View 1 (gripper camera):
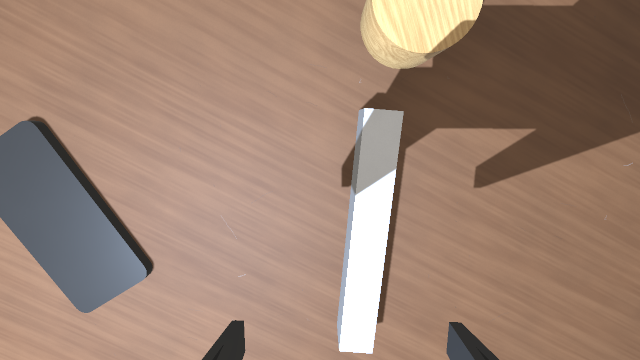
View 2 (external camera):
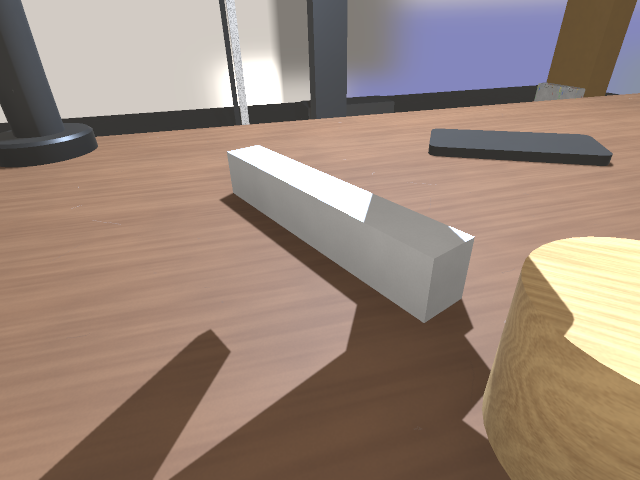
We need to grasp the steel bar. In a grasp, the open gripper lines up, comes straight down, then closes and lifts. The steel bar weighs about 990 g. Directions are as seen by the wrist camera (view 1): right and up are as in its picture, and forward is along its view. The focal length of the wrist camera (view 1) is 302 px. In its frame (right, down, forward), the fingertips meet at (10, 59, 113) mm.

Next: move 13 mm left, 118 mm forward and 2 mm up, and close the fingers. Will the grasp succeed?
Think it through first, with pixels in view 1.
Open fingertips: (265, 253) and (365, 254)
Their height above the table: 6 mm
Way in: a finger hits the steel bar at (376, 277).
Answer: No

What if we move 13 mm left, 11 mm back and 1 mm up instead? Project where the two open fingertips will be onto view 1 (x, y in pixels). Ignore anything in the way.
(198, 349) and (424, 351)

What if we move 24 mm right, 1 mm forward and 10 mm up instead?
(308, 308) and (510, 310)
